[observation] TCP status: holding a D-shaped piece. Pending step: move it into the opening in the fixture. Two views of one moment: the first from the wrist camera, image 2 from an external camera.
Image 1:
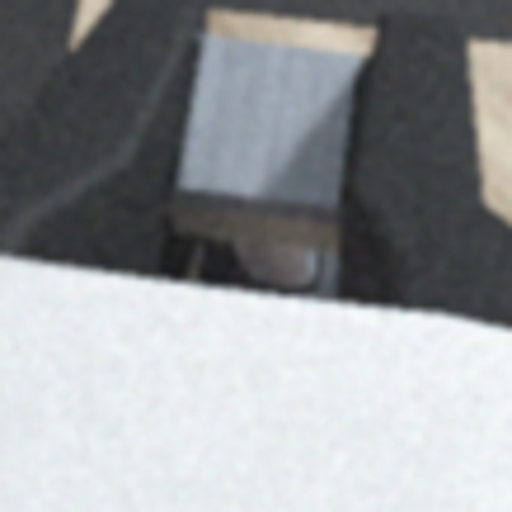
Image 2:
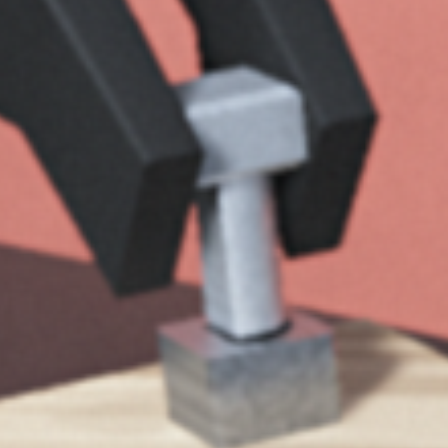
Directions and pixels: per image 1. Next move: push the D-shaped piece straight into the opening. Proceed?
Yes. It's lined up and straight, so push it straight in.
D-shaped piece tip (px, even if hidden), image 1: [287, 238]
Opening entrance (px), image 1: [288, 237]
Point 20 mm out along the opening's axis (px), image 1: [274, 157]
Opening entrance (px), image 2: [244, 329]
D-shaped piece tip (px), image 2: [244, 327]
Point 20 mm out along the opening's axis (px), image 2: [226, 155]
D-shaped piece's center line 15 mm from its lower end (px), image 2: [230, 197]
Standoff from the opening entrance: 0.2 mm
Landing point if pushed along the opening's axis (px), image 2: [244, 329]
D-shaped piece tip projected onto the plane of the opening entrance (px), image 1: [287, 239]
